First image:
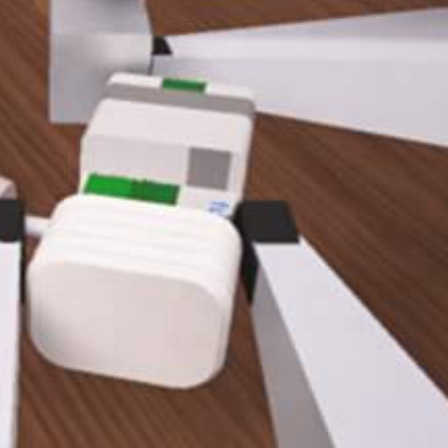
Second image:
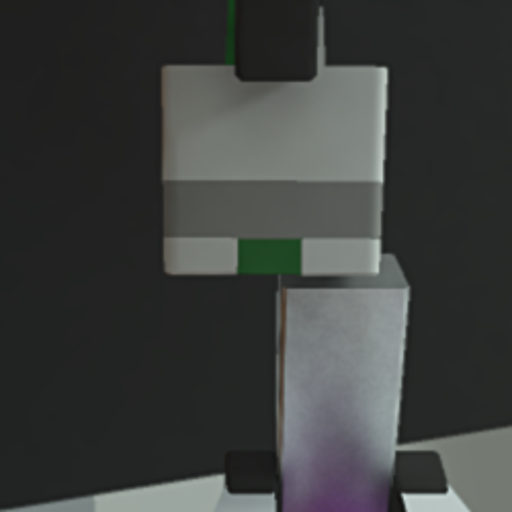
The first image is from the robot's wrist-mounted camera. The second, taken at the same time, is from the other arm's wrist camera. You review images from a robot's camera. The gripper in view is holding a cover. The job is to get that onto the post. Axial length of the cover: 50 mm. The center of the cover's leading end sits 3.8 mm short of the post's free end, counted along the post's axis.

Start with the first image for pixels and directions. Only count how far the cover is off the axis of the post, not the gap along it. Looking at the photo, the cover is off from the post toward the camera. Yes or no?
No
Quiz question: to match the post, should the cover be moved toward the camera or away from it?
Toward it
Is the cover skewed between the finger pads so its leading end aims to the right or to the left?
right
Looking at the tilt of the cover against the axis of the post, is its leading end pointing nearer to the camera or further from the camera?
further
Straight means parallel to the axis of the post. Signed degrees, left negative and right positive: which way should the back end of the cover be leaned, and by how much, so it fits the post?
+14°
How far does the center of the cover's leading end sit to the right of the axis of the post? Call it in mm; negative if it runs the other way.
11.3
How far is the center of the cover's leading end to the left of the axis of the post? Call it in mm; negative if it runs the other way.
-11.3
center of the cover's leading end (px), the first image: (177, 144)
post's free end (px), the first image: (99, 79)
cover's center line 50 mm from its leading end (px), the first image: (123, 324)
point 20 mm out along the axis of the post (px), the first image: (104, 138)
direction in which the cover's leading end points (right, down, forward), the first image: [0.26, -0.55, 0.79]
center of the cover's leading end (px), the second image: (269, 271)
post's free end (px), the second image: (340, 270)
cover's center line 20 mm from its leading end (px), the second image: (271, 100)
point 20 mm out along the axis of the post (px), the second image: (348, 118)
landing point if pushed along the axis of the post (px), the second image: (268, 300)
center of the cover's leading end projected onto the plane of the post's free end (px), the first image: (174, 133)
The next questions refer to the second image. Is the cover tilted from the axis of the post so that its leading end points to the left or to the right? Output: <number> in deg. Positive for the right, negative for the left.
0
